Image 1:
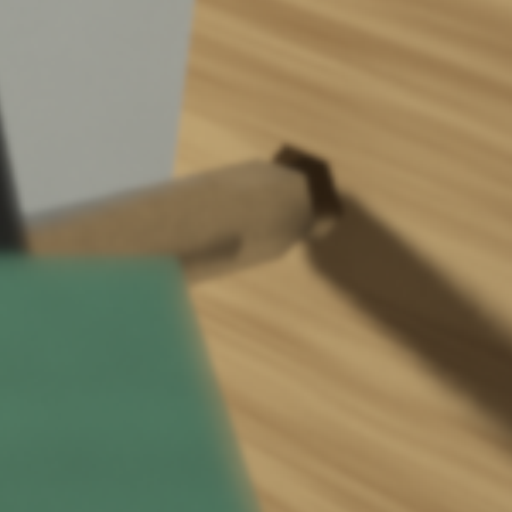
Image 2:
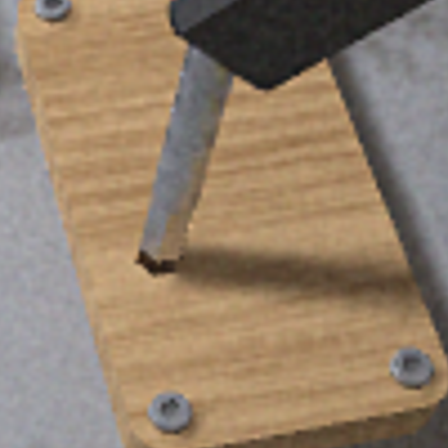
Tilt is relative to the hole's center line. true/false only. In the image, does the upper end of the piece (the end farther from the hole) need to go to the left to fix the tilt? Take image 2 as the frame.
true
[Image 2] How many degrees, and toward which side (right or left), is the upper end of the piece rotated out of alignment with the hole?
1.6° to the right
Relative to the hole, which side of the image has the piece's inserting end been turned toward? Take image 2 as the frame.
Left
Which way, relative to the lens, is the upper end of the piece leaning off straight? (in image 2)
Away from the lens
